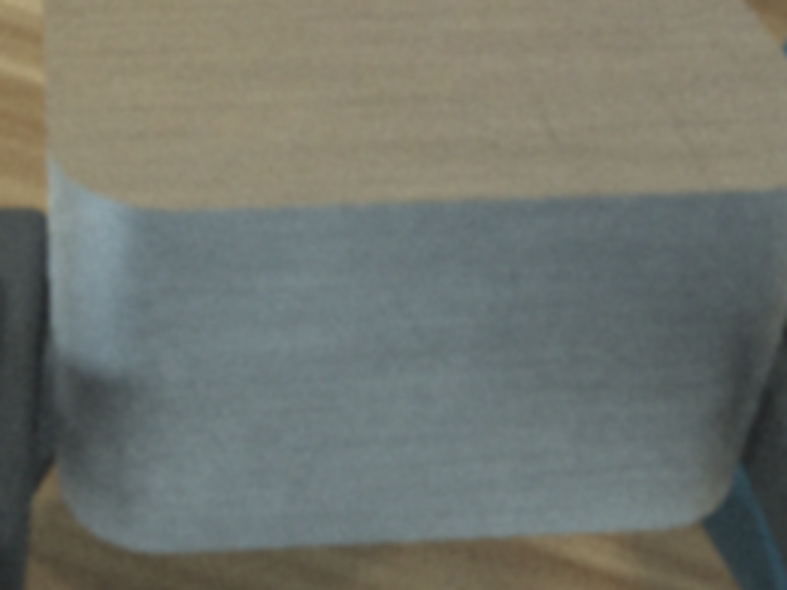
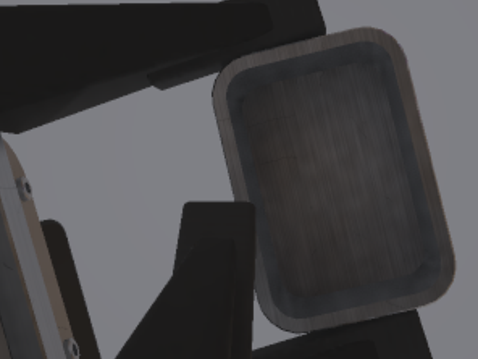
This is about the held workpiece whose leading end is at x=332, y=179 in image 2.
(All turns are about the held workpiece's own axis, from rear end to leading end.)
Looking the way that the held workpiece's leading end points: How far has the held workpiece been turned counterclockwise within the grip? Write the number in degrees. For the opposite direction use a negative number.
4
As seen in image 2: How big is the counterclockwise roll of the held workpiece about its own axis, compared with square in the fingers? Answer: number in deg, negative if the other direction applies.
-4
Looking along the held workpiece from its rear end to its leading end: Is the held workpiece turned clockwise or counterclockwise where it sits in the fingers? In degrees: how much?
Counterclockwise, 4°
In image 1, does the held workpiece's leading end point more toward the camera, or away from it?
Away
